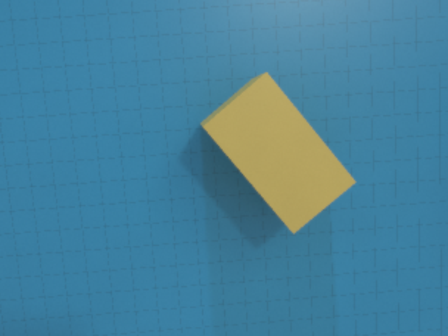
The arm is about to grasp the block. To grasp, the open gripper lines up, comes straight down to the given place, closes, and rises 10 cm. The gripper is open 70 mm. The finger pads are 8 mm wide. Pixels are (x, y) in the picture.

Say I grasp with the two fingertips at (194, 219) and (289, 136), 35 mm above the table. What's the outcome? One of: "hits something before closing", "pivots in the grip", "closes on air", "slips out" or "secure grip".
hits something before closing
